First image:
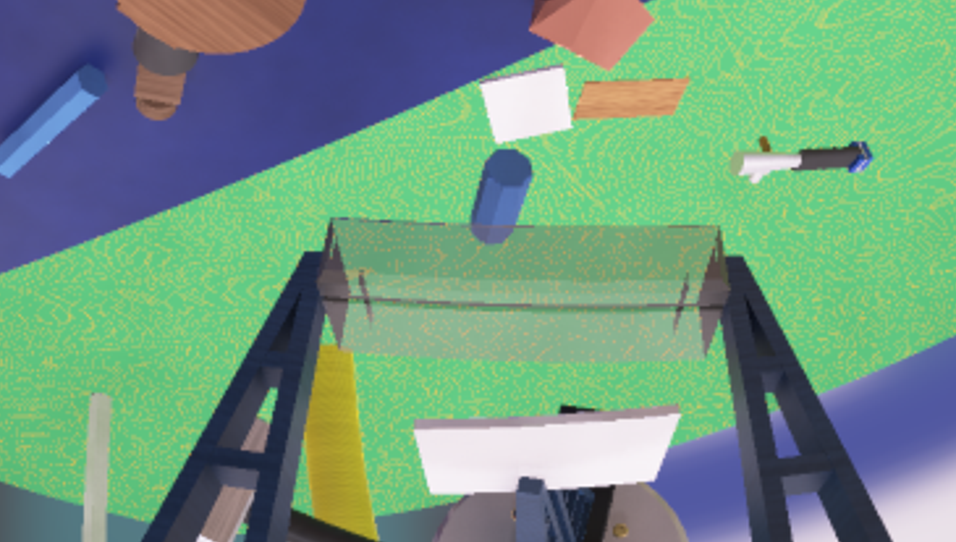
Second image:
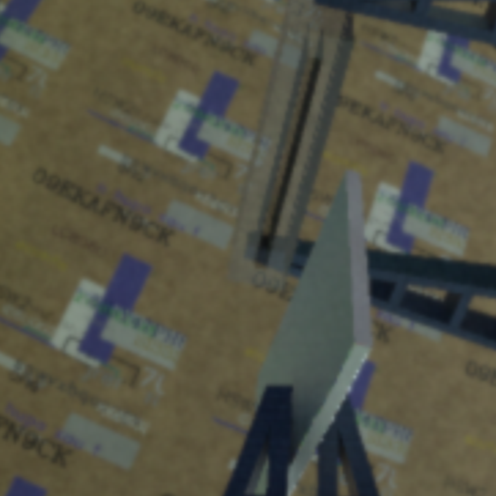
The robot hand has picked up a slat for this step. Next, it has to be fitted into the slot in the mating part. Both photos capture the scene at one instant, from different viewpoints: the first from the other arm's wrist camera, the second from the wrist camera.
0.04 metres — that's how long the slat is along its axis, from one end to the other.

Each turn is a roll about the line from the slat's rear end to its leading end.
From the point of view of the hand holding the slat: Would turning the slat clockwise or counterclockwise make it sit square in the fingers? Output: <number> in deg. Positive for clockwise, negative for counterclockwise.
-17
